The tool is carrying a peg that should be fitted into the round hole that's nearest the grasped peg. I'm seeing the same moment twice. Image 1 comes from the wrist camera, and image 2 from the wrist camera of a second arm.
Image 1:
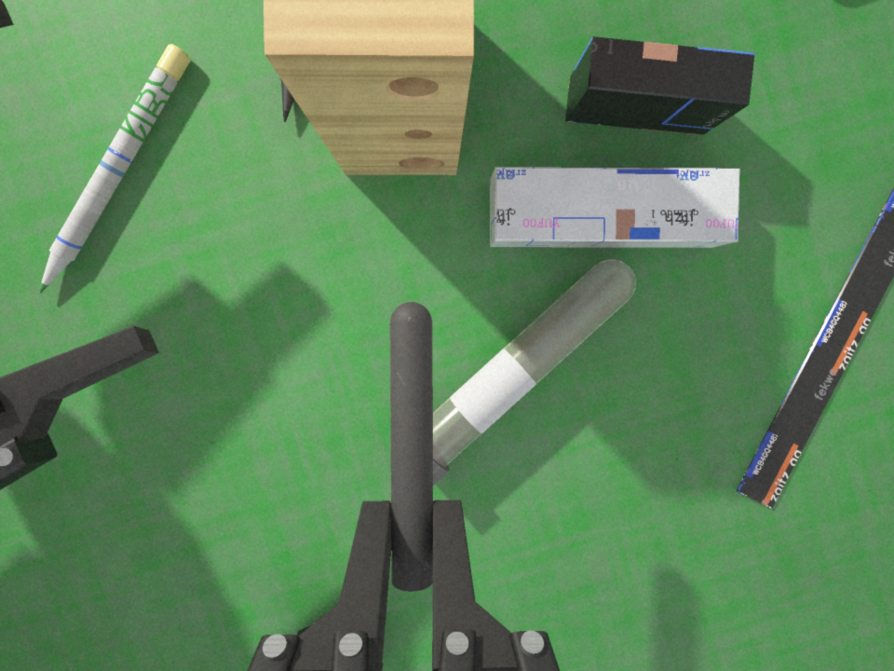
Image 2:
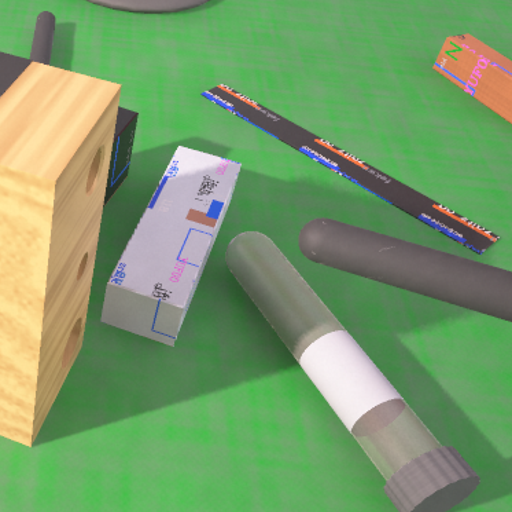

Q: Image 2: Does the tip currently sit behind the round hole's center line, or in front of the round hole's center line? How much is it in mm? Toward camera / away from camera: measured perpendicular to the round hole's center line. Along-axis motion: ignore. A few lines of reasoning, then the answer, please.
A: Image 2: tip at (299, 233), round hole at (95, 171)
Image 1: tip at (411, 302), round hole at (413, 89)
Let g be the gap along the axis, d the offset away from image 2's camera, and s the offset downward in image 2
s ≈ 0.5 mm
In image 2 it looks 53.1 mm out along the axis: 0.98 g + 0.21 d = 53.1
In image 1 it looks -1.0 mm across the axis (right is positive): 0.82 d - 0.57 s = -1.0
Solving: g = 54.4 mm, d = -0.9 mm
Answer: 0.9 mm in front
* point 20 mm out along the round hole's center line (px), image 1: (414, 168)
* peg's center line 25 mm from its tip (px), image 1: (411, 397)
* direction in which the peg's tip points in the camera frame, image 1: [0.00, -1.00, -0.05]
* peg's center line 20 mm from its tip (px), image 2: (382, 258)
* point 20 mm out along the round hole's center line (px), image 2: (167, 192)
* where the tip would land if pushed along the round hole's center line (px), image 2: (94, 172)
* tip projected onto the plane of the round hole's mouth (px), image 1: (410, 89)
